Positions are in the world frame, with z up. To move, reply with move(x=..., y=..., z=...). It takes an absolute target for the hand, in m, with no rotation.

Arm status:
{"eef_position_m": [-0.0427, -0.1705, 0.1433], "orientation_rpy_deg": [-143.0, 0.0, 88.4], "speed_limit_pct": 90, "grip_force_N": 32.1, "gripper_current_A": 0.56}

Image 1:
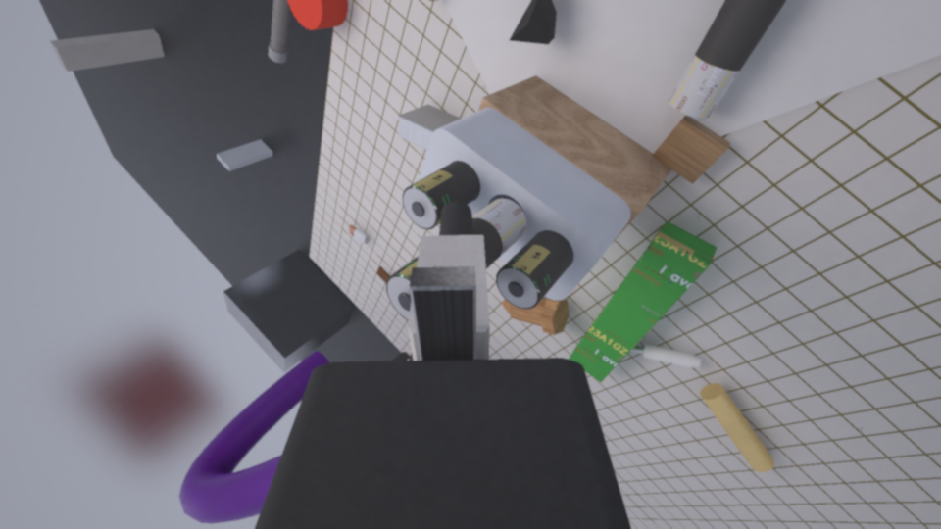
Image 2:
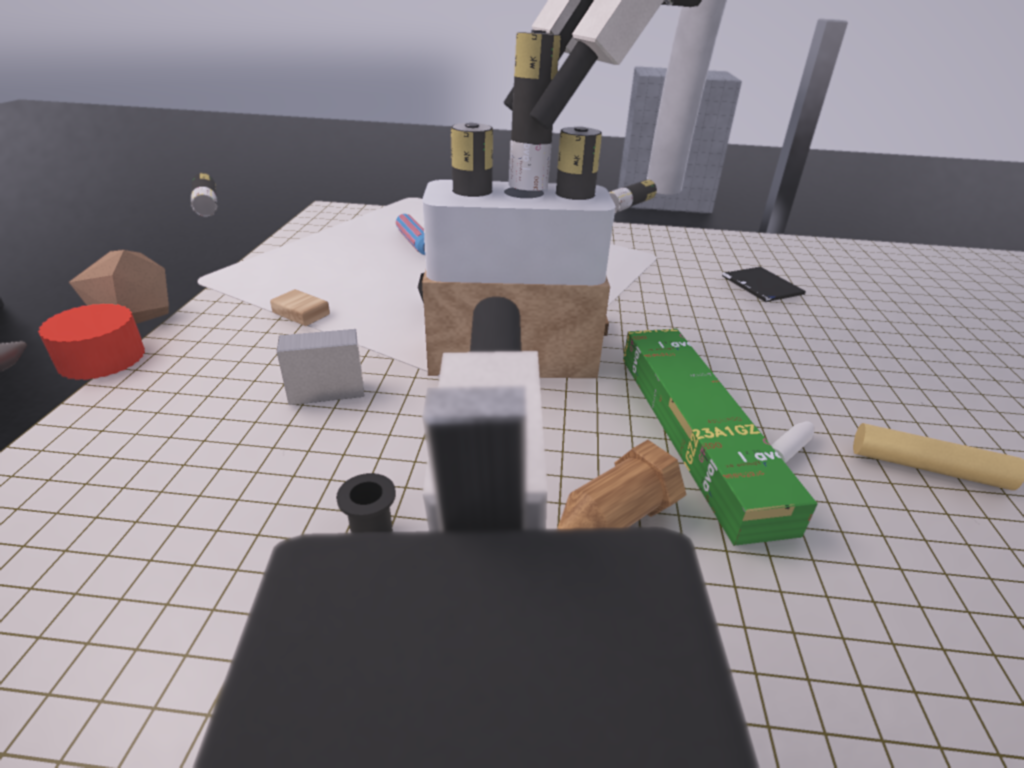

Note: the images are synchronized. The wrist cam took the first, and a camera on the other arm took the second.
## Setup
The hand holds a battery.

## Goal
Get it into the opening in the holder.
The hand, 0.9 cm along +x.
move(x=-0.0337, y=-0.1705, z=0.1433)

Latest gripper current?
0.56 A
